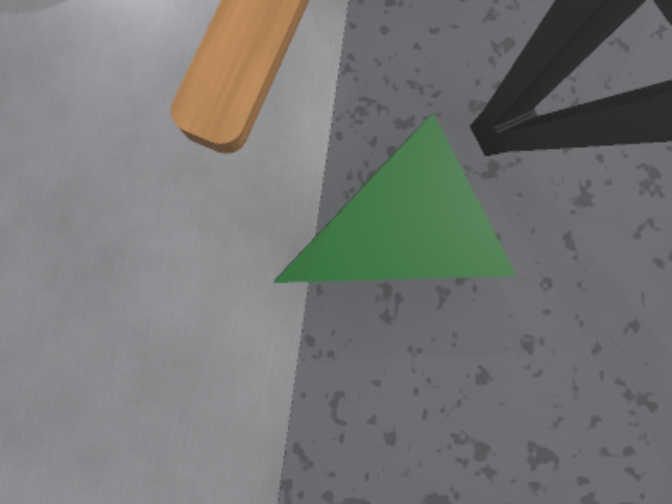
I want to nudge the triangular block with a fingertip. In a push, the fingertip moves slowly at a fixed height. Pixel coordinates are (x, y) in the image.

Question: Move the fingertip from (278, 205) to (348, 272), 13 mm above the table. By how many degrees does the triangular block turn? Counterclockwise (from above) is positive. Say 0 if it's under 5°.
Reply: 35
